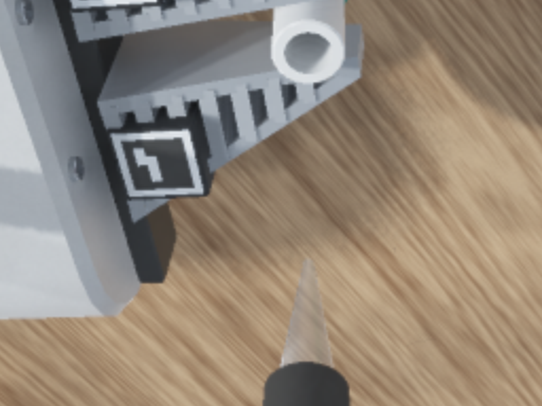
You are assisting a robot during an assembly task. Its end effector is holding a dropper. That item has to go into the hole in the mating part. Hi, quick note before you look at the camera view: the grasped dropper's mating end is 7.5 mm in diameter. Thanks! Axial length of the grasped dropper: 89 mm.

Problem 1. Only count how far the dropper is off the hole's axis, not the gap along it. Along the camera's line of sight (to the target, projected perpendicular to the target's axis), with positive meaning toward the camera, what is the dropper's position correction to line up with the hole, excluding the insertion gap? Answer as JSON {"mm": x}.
{"mm": 1.5}
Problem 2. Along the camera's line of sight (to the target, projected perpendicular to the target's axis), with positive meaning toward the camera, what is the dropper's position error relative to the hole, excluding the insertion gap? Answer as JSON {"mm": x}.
{"mm": -1.5}
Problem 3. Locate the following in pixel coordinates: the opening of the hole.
[308, 53]
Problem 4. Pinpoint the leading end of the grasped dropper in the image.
[308, 262]
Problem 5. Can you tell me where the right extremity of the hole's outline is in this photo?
[332, 53]
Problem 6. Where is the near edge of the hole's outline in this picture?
[308, 32]
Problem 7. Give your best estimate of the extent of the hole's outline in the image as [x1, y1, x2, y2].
[284, 32, 332, 74]
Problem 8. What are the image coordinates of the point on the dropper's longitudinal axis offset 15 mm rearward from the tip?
[307, 339]
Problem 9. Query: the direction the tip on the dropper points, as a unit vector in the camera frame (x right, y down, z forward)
[0.03, -0.62, 0.79]
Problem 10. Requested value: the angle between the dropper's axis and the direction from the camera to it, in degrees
42
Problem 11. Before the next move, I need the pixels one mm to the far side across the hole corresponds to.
4.9
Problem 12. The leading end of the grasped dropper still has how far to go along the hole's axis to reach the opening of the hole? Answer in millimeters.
53.4 mm
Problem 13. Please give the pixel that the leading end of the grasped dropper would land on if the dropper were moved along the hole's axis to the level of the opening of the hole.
[312, 60]
